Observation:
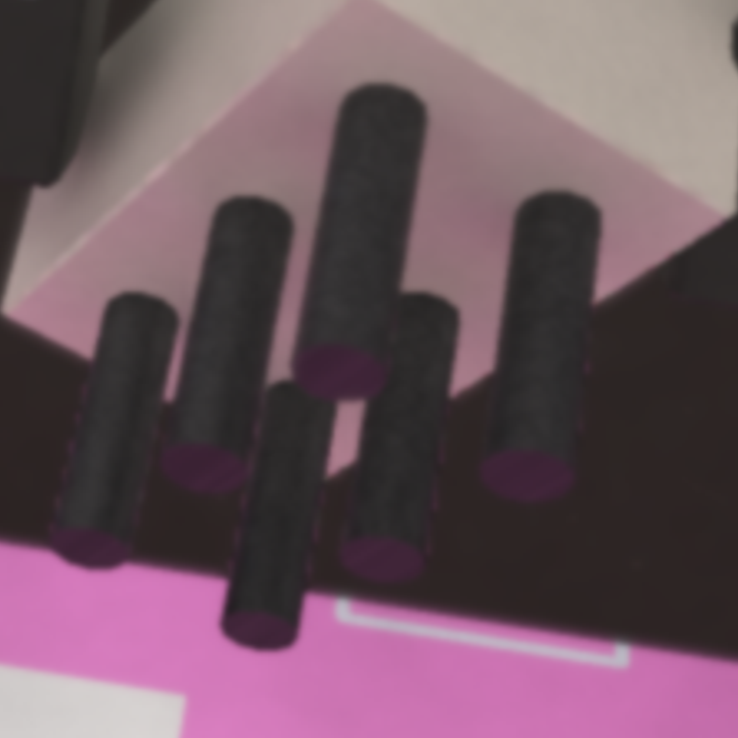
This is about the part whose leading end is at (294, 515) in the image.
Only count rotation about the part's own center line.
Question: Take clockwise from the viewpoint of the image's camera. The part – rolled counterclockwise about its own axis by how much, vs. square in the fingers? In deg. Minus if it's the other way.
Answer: -28
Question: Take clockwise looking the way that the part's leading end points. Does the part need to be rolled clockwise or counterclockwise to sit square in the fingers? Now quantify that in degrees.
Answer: Clockwise, 28°
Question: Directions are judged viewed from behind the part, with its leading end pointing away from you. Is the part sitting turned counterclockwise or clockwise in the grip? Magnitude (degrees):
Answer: Counterclockwise, 28°
